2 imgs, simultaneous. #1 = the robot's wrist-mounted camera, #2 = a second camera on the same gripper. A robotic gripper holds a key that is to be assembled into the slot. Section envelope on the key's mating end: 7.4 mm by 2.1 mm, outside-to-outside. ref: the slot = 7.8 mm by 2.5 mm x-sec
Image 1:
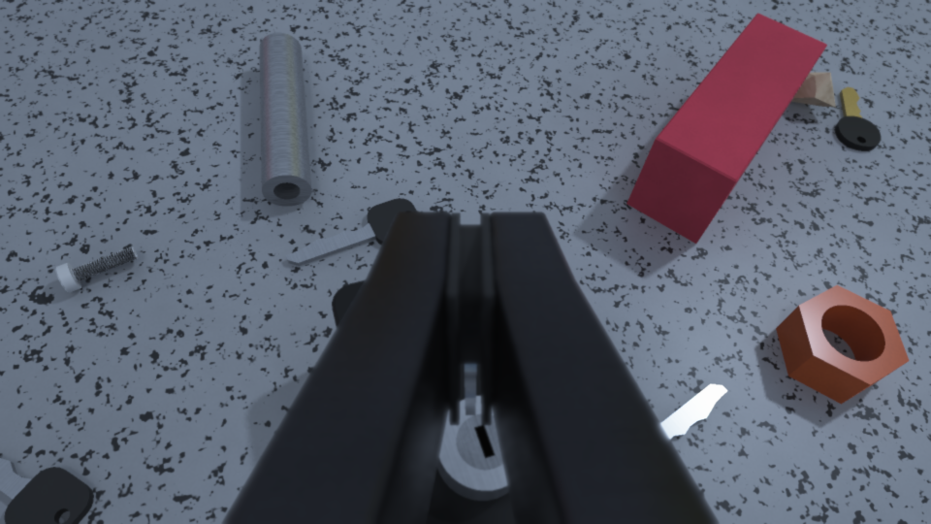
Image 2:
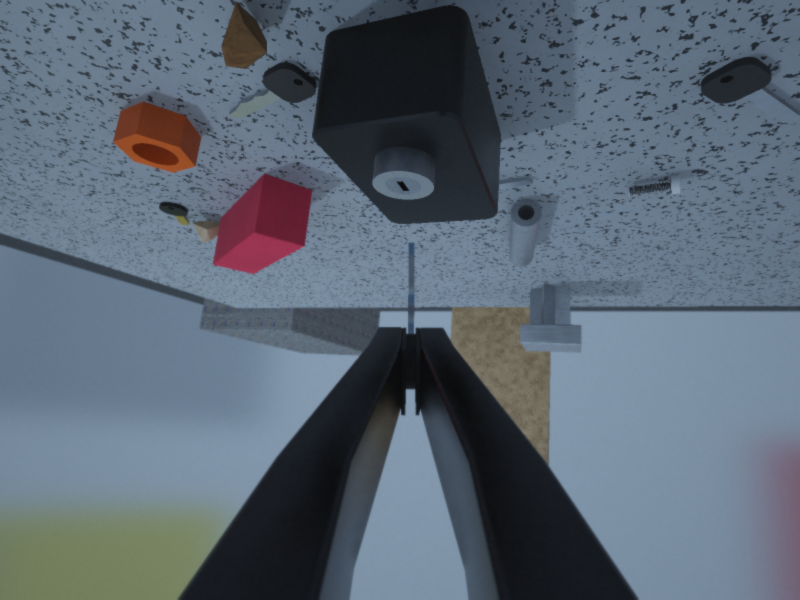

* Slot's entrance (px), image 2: [403, 186]

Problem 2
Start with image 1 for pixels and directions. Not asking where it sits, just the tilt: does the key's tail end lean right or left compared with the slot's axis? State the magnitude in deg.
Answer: Left, 5 degrees

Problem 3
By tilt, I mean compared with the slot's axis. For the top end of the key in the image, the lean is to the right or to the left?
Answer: left
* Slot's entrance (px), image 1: [484, 441]
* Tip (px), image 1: [470, 410]
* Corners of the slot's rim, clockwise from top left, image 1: [474, 427], [484, 424], [495, 455], [485, 458]
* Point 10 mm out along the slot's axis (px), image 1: [488, 426]

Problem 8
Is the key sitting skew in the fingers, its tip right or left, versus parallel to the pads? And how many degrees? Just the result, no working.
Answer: 0 degrees
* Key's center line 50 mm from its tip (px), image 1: [470, 261]

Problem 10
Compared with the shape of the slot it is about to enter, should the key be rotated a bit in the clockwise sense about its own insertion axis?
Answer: No
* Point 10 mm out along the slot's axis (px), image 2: [400, 211]
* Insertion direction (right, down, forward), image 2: [0.09, -0.97, 0.22]

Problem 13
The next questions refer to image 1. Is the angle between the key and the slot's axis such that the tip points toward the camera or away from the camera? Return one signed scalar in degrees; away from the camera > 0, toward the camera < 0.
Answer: -3
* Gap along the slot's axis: 22 mm
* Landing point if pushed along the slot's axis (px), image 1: [463, 443]
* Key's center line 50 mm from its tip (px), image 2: [410, 386]
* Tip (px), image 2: [411, 243]

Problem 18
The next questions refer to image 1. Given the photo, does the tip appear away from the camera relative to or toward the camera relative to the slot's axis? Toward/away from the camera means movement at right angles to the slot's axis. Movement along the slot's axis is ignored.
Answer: Toward

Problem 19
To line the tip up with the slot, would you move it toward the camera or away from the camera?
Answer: Away
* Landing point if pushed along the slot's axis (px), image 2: [416, 186]

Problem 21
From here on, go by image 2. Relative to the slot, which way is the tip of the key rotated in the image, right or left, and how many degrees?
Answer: Left, 4 degrees
